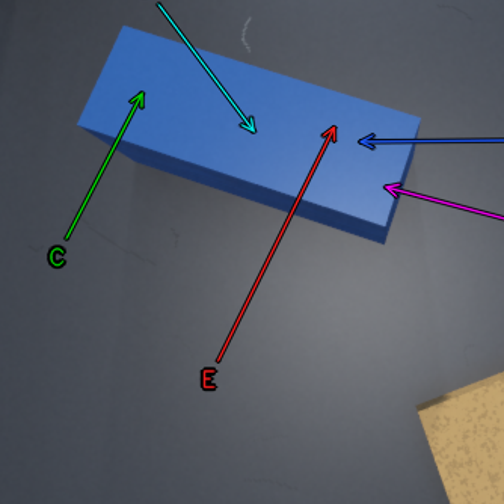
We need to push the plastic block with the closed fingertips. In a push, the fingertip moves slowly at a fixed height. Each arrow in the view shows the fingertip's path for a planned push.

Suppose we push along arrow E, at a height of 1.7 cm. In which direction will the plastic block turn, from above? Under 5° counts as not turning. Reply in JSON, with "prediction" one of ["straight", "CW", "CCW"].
{"prediction": "CCW"}
